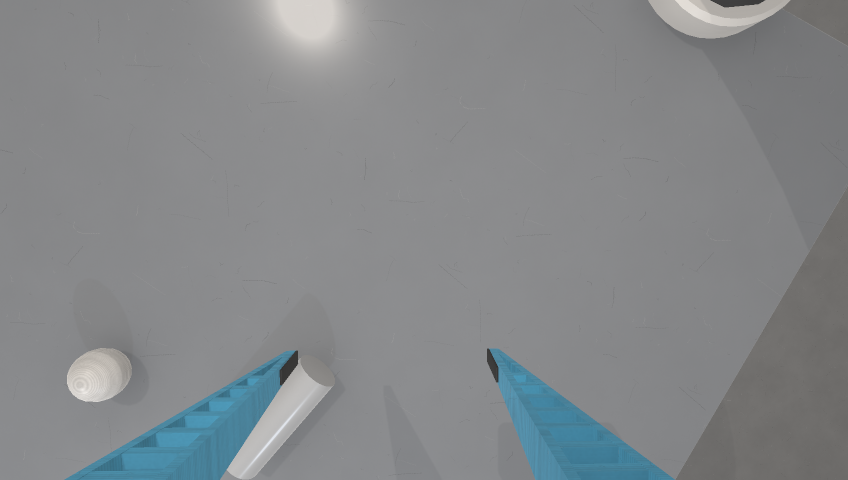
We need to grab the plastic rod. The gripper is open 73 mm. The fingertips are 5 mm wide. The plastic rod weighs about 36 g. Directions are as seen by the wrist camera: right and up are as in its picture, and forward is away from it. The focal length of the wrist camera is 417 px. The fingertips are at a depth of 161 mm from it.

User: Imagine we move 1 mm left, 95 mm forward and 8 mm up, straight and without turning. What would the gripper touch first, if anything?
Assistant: Nothing

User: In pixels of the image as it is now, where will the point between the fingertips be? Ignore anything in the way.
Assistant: (402, 300)

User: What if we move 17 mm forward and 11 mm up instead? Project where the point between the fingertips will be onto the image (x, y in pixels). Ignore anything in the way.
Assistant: (395, 318)

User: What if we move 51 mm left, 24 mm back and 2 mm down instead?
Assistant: (231, 381)

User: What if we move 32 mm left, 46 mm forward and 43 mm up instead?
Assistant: (334, 244)

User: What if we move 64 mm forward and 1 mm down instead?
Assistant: (401, 324)

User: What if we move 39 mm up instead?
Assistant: (392, 254)

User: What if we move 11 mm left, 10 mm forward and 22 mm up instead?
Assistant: (368, 297)

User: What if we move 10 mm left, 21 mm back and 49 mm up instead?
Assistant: (358, 228)

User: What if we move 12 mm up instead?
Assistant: (392, 324)
